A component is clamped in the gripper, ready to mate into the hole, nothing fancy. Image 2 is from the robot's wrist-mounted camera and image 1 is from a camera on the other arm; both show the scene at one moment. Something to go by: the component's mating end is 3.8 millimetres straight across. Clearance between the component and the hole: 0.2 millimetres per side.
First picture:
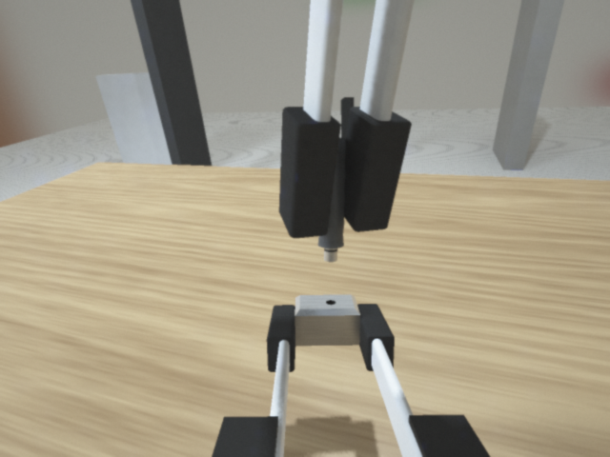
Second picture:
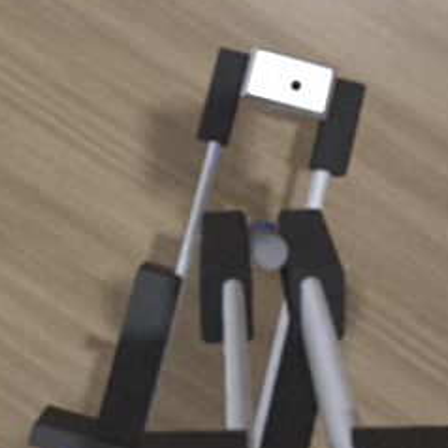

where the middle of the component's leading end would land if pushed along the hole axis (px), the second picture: [250, 216]

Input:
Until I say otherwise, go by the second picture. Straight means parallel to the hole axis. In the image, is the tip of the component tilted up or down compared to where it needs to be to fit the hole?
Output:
down

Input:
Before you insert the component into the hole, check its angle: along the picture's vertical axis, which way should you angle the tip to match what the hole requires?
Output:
Up

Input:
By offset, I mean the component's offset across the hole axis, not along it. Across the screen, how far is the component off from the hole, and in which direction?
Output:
14 mm to the left

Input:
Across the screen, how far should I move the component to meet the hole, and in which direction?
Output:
14 mm to the right
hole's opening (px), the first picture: [330, 302]
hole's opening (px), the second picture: [295, 85]
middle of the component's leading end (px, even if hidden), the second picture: [257, 233]
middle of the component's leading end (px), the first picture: [330, 260]

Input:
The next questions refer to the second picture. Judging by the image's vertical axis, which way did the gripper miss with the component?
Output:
Down

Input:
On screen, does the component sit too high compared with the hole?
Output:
No
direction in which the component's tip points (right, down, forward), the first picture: [0.01, 0.97, 0.24]
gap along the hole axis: 35 mm
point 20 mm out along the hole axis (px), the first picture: [331, 258]
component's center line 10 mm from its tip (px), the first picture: [331, 225]
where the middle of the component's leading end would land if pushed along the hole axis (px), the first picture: [330, 365]
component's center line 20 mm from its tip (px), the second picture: [264, 243]
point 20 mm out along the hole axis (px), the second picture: [304, 80]
